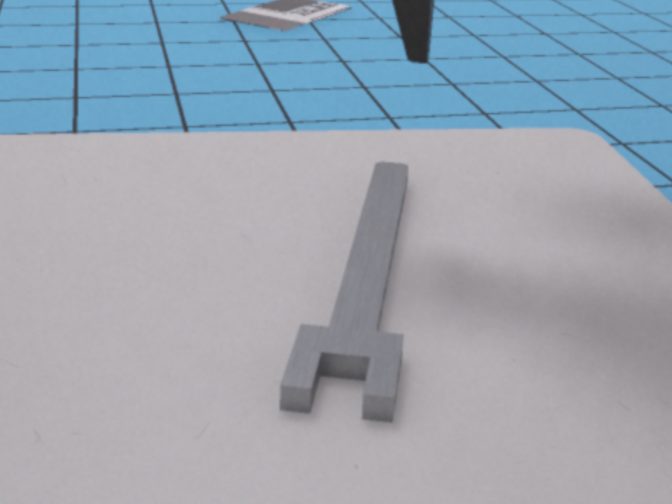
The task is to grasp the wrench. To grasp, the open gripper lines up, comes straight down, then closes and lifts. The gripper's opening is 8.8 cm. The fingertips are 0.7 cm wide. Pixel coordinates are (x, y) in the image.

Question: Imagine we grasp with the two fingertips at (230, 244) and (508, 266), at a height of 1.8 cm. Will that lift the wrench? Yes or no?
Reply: No
